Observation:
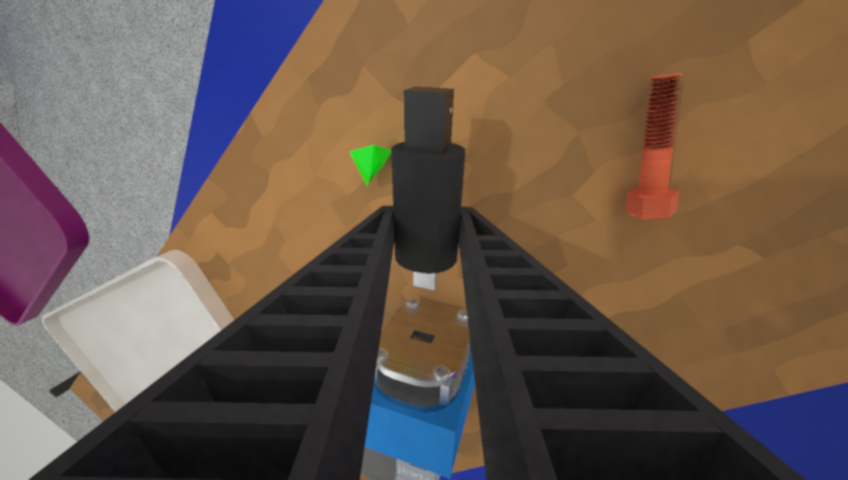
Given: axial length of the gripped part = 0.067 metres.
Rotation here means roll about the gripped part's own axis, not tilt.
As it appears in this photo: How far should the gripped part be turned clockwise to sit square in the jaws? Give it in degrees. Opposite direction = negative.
-18
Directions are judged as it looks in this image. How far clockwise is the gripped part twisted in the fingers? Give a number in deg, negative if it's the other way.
18
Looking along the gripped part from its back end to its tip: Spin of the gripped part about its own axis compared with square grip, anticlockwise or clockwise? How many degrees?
clockwise, 18 degrees
